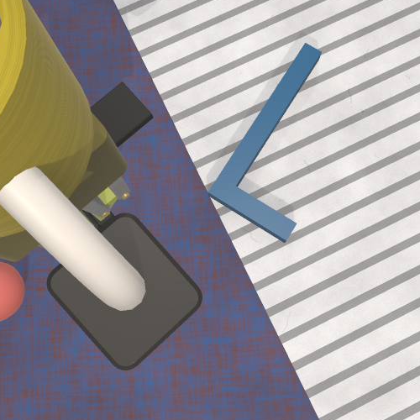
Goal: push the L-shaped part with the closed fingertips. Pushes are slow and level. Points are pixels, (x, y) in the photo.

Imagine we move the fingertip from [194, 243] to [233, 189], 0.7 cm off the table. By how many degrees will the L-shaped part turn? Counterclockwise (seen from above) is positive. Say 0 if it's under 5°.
0

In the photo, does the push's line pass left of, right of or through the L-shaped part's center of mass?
Through it

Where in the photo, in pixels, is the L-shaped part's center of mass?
[264, 147]

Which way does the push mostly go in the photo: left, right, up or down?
up
